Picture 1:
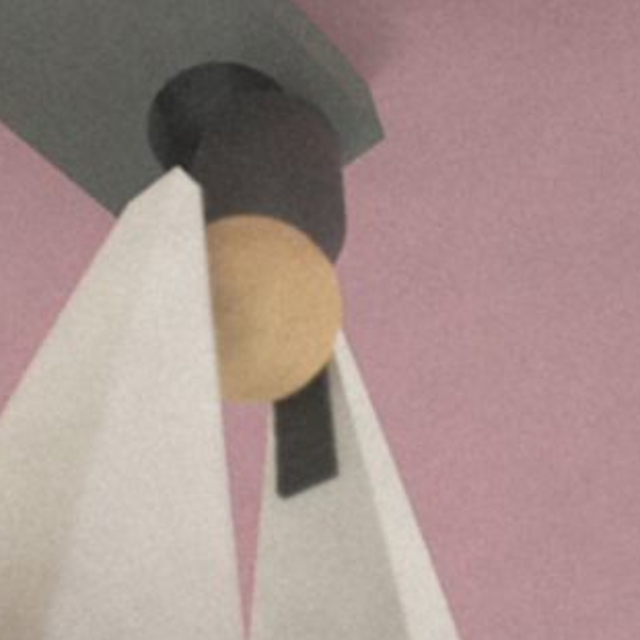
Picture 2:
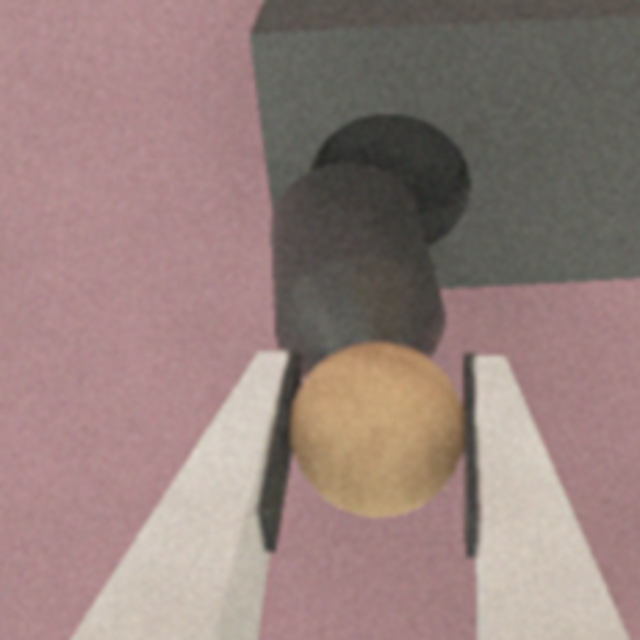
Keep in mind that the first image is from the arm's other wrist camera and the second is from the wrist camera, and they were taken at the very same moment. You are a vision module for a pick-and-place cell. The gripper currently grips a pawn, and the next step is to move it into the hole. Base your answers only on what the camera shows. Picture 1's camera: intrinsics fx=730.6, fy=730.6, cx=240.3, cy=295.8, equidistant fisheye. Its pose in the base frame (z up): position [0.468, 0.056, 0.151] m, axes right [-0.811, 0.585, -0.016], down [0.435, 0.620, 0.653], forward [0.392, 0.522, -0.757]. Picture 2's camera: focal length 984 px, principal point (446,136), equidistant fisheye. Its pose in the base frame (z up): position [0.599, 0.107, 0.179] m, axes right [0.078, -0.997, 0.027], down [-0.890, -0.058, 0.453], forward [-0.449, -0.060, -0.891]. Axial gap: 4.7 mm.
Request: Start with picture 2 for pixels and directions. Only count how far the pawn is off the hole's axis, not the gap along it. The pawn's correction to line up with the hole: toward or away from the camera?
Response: Toward
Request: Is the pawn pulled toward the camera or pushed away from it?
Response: pushed
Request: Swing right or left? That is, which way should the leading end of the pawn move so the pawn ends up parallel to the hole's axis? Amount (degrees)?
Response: 8.4° right
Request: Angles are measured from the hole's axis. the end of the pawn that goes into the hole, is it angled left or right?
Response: left
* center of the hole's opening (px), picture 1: (222,131)
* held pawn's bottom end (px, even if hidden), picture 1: (270,156)
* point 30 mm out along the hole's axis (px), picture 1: (215,220)
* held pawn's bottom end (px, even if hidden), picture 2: (344,226)
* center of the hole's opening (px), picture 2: (389,187)
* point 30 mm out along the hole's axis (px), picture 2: (385,284)
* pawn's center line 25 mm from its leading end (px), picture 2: (358,313)
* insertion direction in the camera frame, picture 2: [-0.03, -0.45, 0.89]
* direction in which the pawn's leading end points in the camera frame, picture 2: [-0.17, -0.47, 0.87]
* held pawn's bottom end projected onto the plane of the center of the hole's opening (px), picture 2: (346,212)
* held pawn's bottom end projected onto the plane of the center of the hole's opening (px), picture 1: (270,143)
